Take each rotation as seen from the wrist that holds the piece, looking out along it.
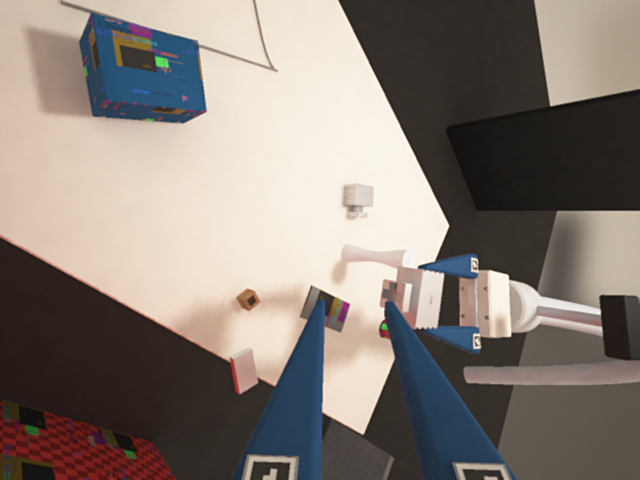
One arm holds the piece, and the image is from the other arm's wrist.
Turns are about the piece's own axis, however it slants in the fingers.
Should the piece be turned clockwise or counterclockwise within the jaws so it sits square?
clockwise
